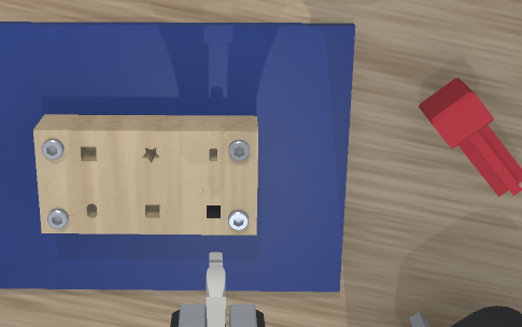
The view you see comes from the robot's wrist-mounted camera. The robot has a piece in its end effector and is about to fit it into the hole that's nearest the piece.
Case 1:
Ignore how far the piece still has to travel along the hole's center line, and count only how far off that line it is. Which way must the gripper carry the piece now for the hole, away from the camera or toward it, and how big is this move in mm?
Toward the camera, 3 mm.
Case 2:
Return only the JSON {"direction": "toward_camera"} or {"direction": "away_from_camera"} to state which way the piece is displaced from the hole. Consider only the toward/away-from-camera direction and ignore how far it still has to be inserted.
{"direction": "away_from_camera"}
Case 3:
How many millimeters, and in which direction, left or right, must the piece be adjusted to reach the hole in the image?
1 mm, left
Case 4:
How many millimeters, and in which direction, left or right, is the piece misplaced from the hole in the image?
1 mm, right
